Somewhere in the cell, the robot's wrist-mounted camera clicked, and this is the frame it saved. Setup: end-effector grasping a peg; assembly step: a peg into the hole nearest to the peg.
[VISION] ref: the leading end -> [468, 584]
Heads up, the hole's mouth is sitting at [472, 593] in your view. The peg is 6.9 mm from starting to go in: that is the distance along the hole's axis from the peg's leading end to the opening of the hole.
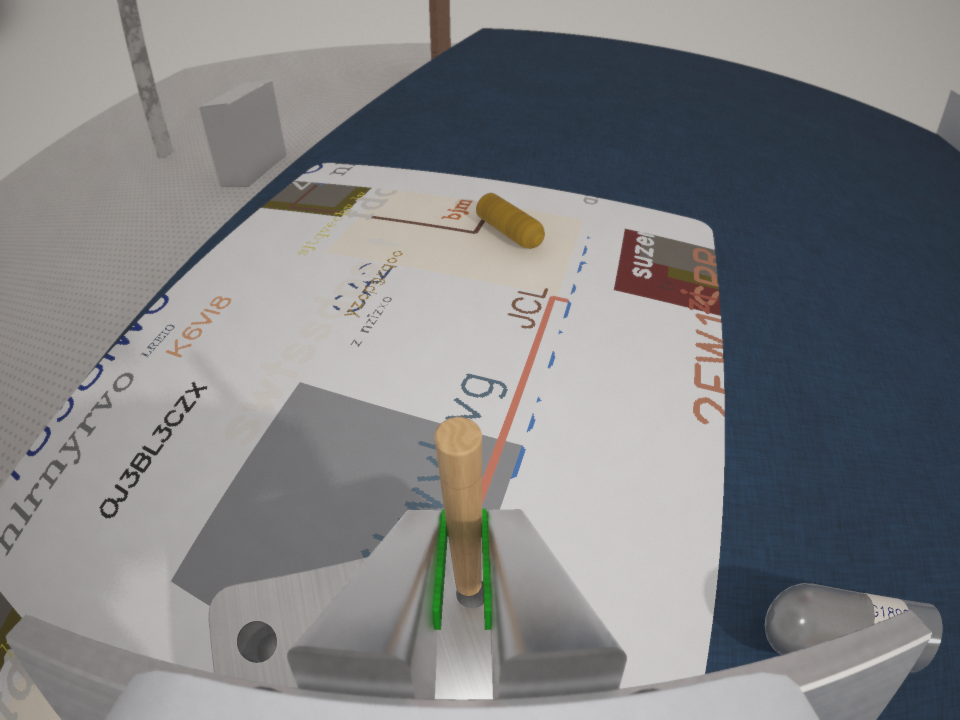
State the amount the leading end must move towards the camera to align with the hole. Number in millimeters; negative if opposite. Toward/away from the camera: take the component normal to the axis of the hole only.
0.4
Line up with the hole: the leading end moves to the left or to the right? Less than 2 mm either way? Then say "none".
none
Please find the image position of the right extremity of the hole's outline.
[488, 592]
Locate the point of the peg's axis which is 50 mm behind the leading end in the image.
[461, 488]
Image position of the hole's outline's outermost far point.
[471, 578]
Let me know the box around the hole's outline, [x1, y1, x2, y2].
[456, 578, 488, 608]
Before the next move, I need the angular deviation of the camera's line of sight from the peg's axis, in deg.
17.7°
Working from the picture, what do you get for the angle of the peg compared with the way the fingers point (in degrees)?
58.6°
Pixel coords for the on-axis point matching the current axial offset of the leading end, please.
[472, 585]
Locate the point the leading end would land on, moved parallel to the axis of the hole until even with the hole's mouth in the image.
[469, 592]
